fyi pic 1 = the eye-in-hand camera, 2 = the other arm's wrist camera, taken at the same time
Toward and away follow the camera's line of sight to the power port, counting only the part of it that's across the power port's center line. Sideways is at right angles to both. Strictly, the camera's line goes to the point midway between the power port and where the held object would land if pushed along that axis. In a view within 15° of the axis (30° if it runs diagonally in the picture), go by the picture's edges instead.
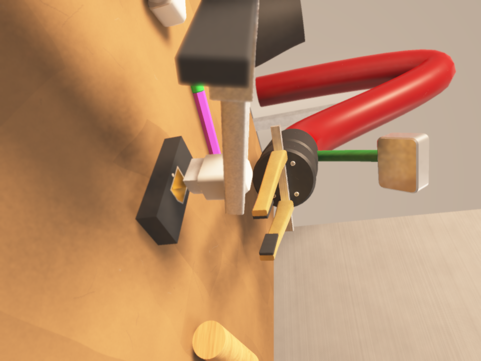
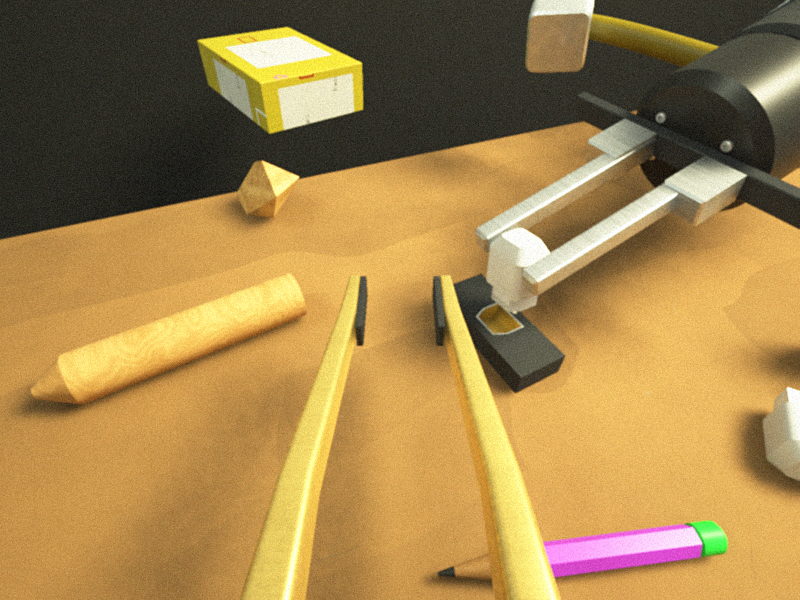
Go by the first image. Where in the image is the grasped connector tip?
(191, 178)
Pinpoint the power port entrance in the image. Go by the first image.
(179, 186)
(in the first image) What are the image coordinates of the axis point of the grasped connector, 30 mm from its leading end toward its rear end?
(240, 175)
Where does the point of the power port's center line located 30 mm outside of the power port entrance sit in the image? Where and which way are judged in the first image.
(226, 180)
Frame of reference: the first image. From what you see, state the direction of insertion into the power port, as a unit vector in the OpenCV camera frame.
[-0.96, 0.13, 0.23]
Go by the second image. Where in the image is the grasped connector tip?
(511, 300)
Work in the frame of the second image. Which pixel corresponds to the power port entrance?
(497, 319)
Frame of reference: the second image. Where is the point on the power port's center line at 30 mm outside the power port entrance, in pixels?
(510, 273)
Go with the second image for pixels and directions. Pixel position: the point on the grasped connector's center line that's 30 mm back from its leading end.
(520, 247)
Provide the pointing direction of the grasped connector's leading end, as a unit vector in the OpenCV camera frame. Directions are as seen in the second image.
[0.03, 0.78, 0.63]
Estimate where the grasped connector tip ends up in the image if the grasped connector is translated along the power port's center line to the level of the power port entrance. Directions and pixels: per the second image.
(507, 315)
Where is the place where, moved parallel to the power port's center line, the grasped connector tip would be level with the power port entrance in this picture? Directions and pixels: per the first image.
(175, 180)
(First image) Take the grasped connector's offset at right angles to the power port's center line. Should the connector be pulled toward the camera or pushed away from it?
pushed
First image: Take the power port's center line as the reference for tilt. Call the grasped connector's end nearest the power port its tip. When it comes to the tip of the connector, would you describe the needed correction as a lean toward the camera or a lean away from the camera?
Toward
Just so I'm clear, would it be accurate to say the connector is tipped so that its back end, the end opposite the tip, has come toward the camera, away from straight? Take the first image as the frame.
Yes
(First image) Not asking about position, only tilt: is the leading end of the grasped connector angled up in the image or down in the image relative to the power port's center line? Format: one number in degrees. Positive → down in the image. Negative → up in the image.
-5
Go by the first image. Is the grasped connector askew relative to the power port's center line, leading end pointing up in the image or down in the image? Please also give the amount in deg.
Up, 5°
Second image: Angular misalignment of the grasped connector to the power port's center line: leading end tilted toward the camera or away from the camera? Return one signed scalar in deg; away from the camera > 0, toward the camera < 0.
-4
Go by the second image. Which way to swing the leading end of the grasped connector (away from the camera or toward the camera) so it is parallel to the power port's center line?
Away
